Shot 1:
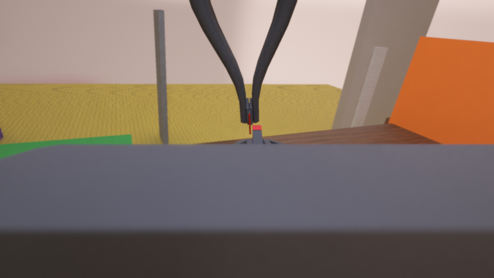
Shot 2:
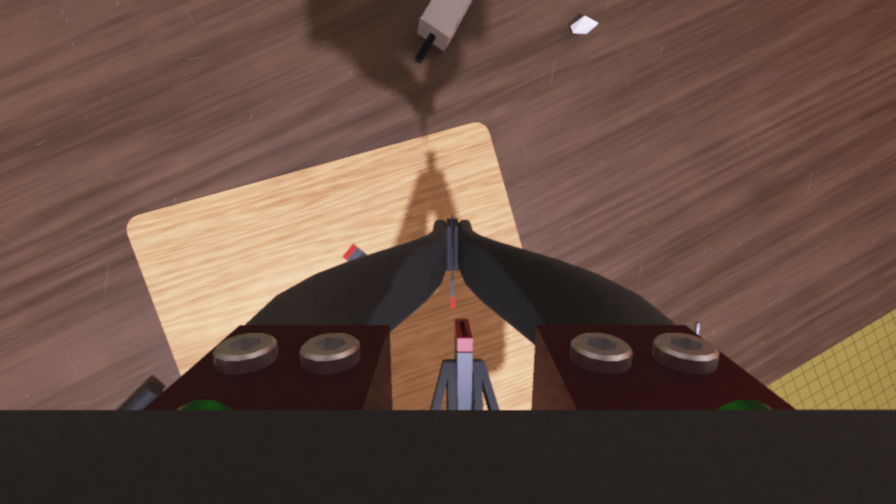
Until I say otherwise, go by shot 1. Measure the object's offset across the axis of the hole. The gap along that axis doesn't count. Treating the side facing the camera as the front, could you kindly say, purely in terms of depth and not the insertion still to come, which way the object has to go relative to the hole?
Toward the back

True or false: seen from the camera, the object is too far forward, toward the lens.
True

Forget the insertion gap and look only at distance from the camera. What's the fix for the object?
Move it away from the camera.

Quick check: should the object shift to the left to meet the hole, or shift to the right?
It should shift to the right.

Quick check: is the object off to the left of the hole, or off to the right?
It's off to the left.

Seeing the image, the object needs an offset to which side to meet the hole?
The right

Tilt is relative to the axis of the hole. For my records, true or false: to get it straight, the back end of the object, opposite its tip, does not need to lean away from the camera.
True
